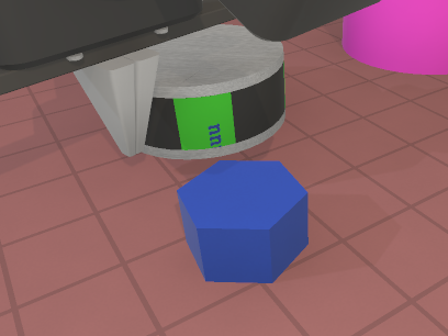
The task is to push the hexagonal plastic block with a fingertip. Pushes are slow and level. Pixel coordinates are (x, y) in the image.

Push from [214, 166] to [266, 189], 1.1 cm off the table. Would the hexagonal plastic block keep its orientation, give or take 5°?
No.
